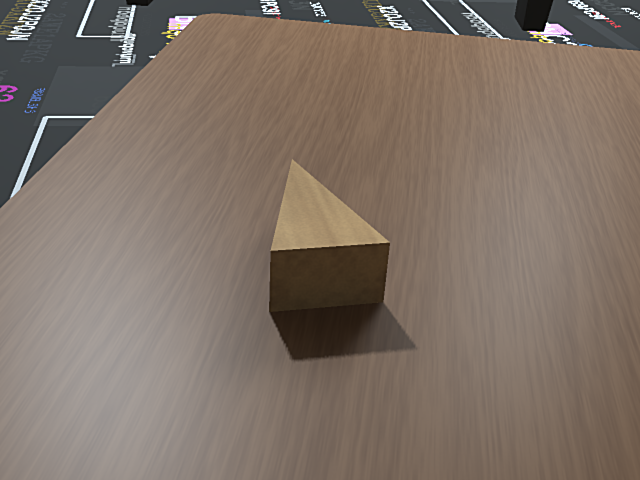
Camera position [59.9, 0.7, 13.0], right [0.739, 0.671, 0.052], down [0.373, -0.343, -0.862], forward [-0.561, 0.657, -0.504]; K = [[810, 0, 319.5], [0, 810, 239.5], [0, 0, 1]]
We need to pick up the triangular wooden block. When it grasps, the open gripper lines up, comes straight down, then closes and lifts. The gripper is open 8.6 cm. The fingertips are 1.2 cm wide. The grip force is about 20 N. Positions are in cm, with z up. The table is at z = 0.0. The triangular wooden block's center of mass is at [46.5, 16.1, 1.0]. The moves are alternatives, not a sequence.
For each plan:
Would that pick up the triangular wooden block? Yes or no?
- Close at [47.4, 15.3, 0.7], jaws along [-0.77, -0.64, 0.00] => Yes
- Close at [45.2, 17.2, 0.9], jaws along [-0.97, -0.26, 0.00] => Yes
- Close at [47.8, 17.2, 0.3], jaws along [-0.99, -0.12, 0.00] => Yes
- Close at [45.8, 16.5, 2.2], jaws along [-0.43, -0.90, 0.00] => No
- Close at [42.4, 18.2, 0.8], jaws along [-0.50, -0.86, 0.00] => No
